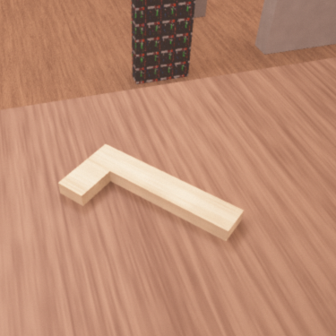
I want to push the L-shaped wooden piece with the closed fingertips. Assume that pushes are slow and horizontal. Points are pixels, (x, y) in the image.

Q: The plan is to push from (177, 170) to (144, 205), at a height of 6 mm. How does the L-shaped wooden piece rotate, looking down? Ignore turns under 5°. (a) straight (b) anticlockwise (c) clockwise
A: c
